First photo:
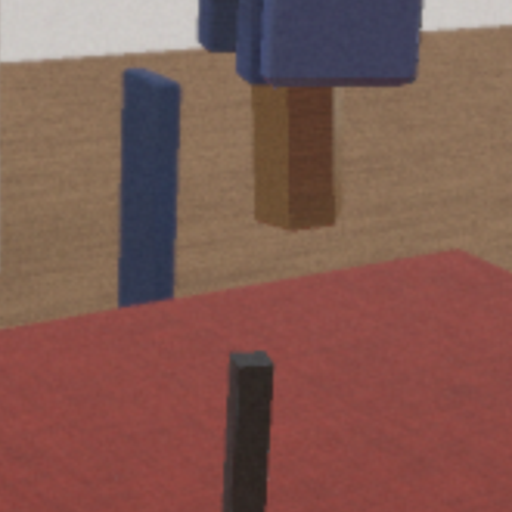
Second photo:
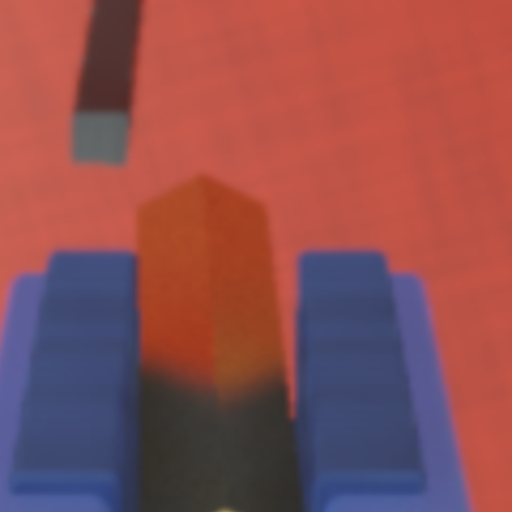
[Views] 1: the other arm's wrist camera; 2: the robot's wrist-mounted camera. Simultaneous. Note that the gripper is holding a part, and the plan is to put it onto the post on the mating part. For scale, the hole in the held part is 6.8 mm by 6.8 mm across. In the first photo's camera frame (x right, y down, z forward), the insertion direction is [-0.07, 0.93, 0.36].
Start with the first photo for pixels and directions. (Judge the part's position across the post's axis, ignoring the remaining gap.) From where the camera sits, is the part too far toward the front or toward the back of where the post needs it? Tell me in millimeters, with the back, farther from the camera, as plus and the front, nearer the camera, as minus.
-10.2 mm
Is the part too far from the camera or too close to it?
Too close to the camera, by 10.2 mm.
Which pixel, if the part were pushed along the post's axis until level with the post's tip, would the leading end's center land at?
[288, 384]
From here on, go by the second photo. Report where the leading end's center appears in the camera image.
[201, 236]
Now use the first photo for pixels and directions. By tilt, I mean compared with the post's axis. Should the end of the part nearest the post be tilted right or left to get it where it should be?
left
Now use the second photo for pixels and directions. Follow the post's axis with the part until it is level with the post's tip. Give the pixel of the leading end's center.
[203, 116]
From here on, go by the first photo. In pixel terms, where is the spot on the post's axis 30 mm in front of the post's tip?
[260, 187]
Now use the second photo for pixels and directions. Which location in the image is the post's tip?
[99, 139]
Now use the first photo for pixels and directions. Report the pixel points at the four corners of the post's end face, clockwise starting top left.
[228, 352], [264, 350], [275, 364], [238, 367]
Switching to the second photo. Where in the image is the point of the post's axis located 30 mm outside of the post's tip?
[81, 266]
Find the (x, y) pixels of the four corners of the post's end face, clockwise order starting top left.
[71, 112], [128, 113], [127, 165], [71, 164]
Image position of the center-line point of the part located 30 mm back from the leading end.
[214, 430]
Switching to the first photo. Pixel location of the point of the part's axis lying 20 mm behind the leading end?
[297, 91]
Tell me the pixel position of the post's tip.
[251, 358]
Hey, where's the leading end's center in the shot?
[299, 215]
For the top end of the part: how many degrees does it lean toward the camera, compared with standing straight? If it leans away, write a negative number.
+4°
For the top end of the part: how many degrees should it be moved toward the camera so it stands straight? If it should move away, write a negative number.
-4°
